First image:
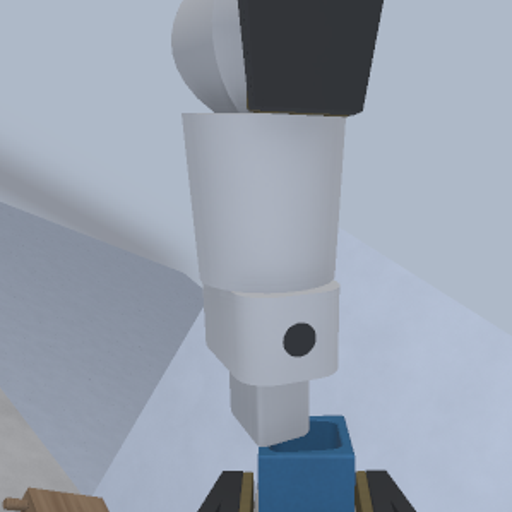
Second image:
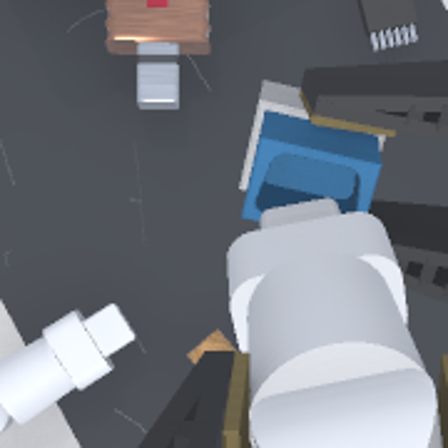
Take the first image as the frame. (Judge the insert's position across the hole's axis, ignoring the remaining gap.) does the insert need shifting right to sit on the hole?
yes

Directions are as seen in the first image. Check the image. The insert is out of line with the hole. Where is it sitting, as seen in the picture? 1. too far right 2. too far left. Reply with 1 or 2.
2

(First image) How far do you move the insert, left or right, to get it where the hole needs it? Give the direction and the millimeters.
6.5 mm right

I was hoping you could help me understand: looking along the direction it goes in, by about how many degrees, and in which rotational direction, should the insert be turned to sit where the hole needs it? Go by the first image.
22.4° clockwise

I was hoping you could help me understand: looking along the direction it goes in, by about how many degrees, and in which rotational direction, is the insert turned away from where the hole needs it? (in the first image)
22.4° counterclockwise

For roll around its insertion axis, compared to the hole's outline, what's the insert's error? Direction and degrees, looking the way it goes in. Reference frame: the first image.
Counterclockwise 22.4°

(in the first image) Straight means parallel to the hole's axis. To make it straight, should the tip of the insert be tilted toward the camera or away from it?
The tip should be tilted 7.9° toward the camera.

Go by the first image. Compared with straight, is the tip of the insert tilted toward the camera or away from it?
The tip is tilted 7.9° away from the camera.

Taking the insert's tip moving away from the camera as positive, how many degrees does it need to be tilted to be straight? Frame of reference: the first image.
-7.9°
